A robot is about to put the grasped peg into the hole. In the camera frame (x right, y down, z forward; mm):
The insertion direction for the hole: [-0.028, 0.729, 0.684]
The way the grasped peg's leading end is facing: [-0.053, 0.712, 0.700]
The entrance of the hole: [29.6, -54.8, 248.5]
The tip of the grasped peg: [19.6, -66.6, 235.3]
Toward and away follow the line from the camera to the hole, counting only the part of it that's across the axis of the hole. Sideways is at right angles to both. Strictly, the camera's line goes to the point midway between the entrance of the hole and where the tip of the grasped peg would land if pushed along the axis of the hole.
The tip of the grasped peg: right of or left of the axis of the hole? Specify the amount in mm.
left, 10 mm

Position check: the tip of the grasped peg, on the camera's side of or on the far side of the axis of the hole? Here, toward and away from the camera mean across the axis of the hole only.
camera's side

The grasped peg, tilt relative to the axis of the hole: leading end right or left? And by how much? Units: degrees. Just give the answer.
left, 2°

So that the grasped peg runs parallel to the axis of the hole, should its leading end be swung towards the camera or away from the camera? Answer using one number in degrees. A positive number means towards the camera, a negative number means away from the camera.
1
